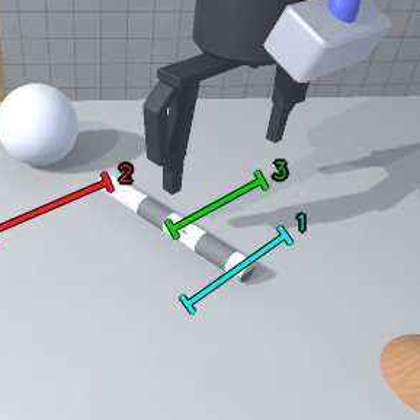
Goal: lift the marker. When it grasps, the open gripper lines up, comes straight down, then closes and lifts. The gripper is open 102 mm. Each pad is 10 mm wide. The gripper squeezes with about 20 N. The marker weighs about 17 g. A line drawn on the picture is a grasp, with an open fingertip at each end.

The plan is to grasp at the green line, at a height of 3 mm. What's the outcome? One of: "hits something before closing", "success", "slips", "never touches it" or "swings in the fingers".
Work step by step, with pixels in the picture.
Open fingertips: (172, 229) and (261, 180)
Way in: a finger hits the marker at (168, 212).
Answer: hits something before closing
